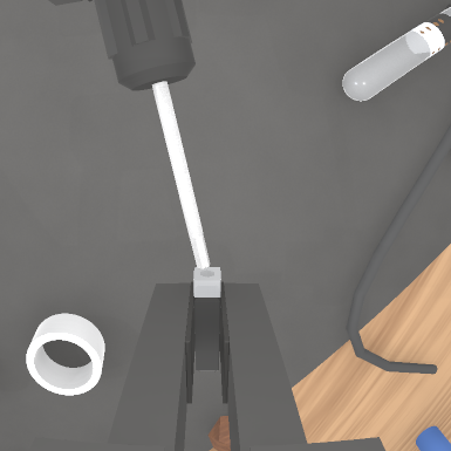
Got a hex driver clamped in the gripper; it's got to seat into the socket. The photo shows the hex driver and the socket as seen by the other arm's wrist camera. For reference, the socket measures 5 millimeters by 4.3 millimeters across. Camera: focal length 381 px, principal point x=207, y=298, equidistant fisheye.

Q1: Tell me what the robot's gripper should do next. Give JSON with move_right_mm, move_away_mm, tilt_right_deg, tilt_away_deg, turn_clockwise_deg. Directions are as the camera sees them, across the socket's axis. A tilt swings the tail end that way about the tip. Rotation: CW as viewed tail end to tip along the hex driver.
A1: {"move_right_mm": 1.0, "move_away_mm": 3.2, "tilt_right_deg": 12, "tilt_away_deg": -5, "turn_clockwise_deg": -10}
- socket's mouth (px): x=207, y=273
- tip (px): x=204, y=266
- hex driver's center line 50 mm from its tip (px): x=163, y=100
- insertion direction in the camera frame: [0.00, 0.86, 0.52]
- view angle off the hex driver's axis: 69 degrees
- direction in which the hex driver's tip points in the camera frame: [0.22, 0.88, 0.43]
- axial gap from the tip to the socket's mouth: 3.9 mm
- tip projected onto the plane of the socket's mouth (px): x=204, y=278
